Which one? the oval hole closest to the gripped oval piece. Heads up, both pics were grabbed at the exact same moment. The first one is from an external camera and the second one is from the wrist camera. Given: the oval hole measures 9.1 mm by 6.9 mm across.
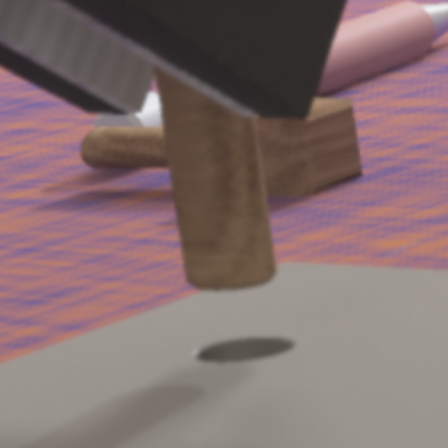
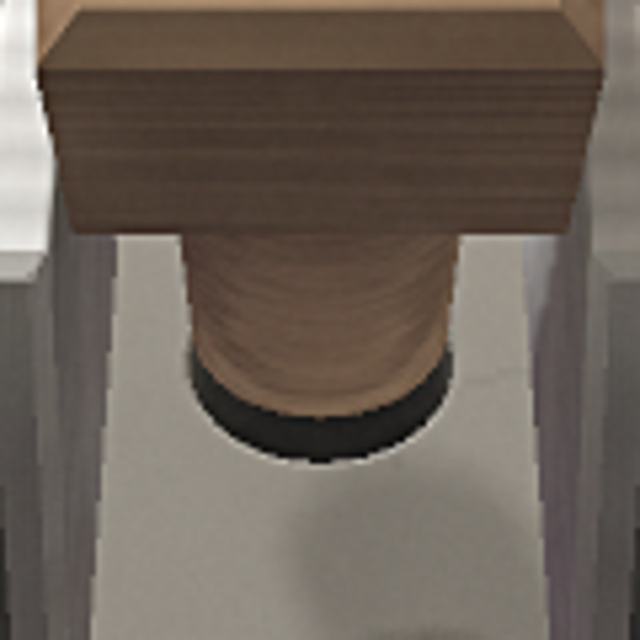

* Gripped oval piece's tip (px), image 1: [232, 282]
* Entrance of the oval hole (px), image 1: [244, 349]
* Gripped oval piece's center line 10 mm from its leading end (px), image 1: [214, 161]
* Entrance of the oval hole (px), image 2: [321, 362]
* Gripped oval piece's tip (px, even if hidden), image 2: [320, 326]
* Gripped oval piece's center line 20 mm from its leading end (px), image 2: [320, 156]
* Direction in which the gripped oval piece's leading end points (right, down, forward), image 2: [0.00, 0.36, 0.93]
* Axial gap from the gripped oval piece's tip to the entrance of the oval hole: 5.6 mm
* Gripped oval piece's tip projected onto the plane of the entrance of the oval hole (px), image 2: [320, 365]
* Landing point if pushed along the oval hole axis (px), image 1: [242, 349]
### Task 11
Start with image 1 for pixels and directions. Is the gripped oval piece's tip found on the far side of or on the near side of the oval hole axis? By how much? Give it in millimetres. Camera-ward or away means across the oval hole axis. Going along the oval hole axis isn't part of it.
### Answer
Near side, 0.1 mm
